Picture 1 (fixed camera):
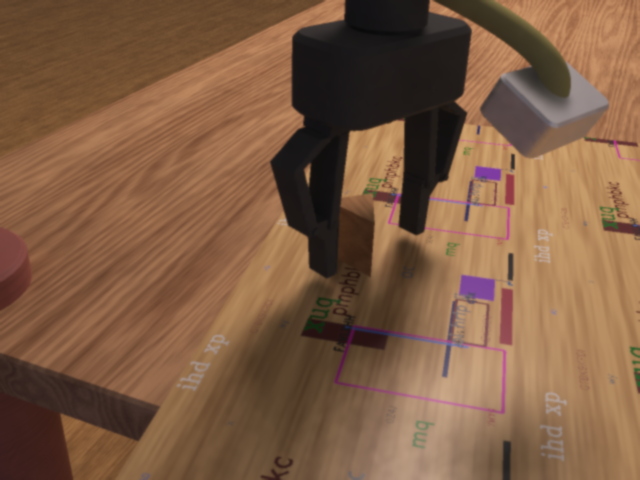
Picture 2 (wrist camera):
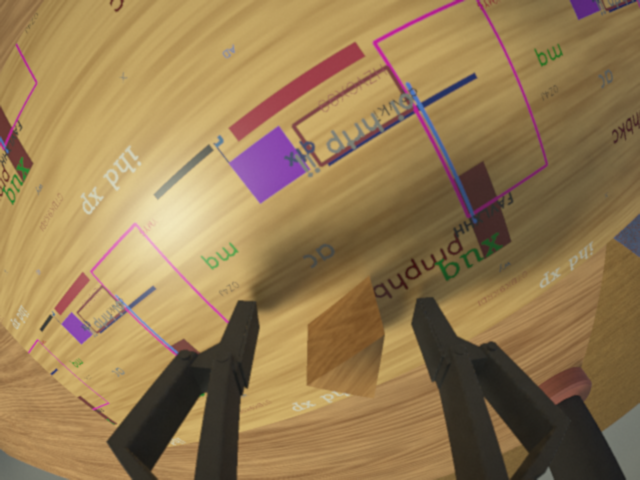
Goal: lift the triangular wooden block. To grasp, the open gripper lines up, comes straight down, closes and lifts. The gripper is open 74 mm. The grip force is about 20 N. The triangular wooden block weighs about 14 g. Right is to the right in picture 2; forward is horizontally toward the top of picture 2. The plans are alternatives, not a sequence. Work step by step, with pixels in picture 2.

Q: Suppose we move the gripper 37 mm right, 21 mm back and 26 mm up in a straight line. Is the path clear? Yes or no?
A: Path of the gripper's tip: [337, 314] to [417, 381]
Height above the table: 8 mm to 34 mm
After 32 mm, a finger hits the triangular wooden block at [307, 361].
Answer: No

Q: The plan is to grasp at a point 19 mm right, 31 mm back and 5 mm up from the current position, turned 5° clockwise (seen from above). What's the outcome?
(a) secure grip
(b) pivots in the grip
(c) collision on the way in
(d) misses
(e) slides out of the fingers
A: Open fingertips: [300, 360] and [435, 361]
Their height above the table: 13 mm
Way in: clear.
The fingers overlap it by 26 mm from their tips.
They meet a corner or a slope.
That's too steep for friction to hold.
Answer: e

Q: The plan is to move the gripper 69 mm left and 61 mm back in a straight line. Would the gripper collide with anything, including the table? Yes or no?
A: Path of the gripper's tip: [337, 314] to [219, 386]
Height above the table: 8 mm to 8 mm
After 30 mm, a finger hits the triangular wooden block at [364, 350].
Answer: Yes

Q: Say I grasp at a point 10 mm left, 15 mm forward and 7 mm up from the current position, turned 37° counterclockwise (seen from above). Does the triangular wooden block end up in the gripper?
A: Open fingertips: [252, 334] and [390, 249]
Their height above the table: 14 mm
Way in: clear.
Between the pads: nothing. They close 6 mm to the side of it.
Answer: No.

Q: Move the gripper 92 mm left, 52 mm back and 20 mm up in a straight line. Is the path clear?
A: Path of the gripper's tip: [337, 314] to [172, 400]
Height above the table: 8 mm to 28 mm
After 25 mm, a finger hits the triangular wooden block at [375, 392].
Answer: No.

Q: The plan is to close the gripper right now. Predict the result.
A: Open fingertips: [258, 314] and [413, 311]
Their height above the table: 8 mm
Way in: clear.
The fingers overlap it by 31 mm from their tips.
Width at the pads: 24 mm
Once gripped, the pads press on it about 25° from head-on.
Weight: about 14 g
Center of mass: [350, 342], 7 mm horizontally from the middle of where it's gripped
The pads can hold that.
Answer: It's held firmly, and lifts cleanly.

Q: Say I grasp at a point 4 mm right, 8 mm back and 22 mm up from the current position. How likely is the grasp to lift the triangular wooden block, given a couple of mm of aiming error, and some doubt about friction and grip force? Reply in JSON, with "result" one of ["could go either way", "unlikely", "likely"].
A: Open fingertips: [262, 361] and [430, 355]
Their height above the table: 30 mm
Way in: clear.
The fingers overlap it by 9 mm from their tips.
Width at the pads: 29 mm
Once gripped, the pads press on it head-on.
Weight: about 14 g
Center of mass: [350, 342], 4 mm horizontally from the middle of where it's gripped
The pads can hold that.
Answer: {"result": "likely"}

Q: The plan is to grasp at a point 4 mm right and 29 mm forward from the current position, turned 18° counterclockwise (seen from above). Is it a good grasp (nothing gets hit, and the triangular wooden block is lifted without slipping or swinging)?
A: Open fingertips: [266, 283] and [433, 235]
Their height above the table: 8 mm
Way in: clear.
Between the pads: nothing. They close 7 mm to the side of it.
Answer: No
